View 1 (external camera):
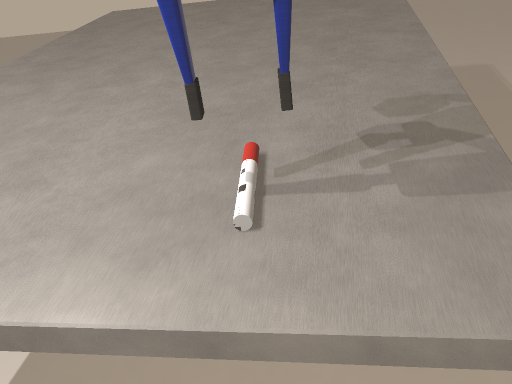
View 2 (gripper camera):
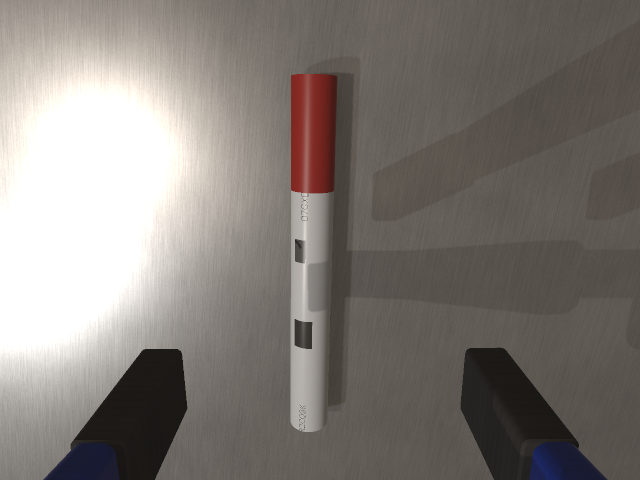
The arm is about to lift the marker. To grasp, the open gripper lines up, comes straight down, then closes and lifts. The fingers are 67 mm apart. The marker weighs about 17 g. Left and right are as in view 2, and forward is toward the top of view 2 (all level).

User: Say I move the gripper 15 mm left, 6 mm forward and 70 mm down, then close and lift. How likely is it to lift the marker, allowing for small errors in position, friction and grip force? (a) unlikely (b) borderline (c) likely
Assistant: c

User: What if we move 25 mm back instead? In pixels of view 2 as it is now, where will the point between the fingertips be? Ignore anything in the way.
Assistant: (323, 466)

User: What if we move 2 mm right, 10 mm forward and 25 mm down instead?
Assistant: (329, 299)

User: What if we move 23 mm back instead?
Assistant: (323, 458)

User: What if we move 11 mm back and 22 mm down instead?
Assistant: (322, 368)
